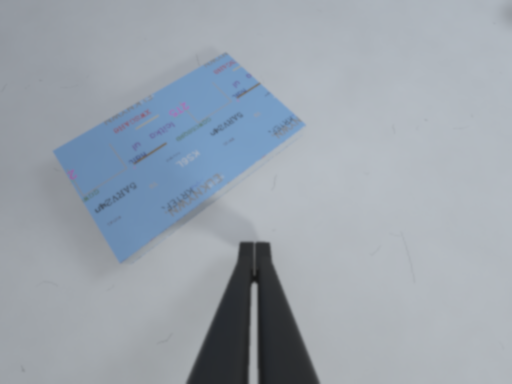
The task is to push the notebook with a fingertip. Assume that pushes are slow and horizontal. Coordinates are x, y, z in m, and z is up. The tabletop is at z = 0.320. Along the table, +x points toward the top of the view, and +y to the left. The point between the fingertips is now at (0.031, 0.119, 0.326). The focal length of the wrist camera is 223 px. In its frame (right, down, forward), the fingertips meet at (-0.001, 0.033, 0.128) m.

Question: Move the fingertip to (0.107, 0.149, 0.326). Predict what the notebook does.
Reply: It slides, and turns counterclockwise by about 15° (seen from above).

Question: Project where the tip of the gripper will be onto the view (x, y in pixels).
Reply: (211, 137)

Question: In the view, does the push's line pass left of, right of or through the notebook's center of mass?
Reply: Right of it
